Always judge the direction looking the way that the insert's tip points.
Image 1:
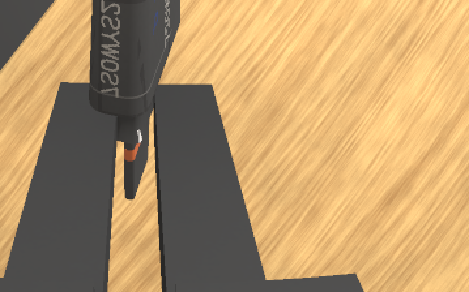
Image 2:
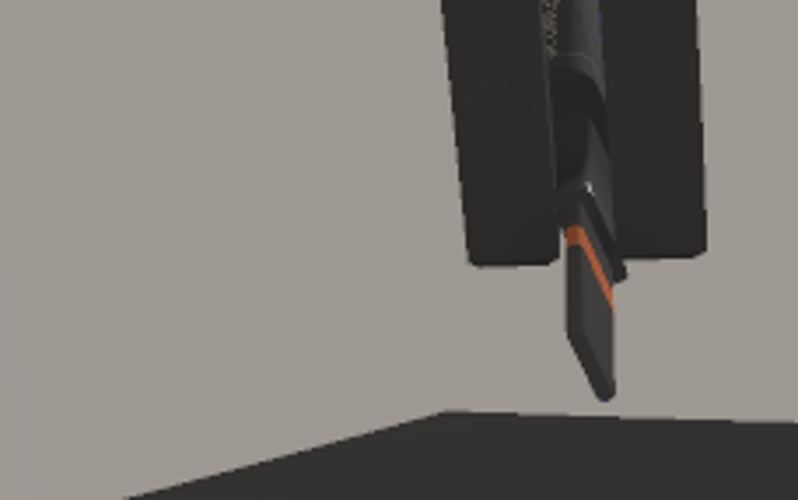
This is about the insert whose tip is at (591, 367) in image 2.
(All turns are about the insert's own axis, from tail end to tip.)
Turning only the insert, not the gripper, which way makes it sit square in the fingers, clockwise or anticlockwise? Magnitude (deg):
15 degrees anticlockwise
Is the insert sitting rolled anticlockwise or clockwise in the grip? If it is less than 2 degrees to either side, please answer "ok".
clockwise
